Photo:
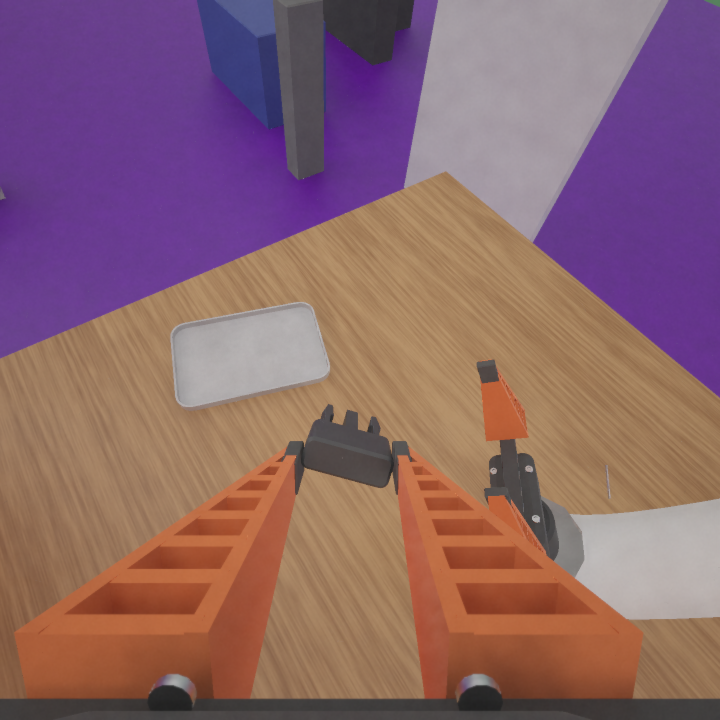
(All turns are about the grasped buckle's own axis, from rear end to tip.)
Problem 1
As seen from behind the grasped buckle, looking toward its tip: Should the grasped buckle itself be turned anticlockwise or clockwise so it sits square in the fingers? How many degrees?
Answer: 16° anticlockwise

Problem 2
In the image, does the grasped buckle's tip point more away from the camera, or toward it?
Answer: Away
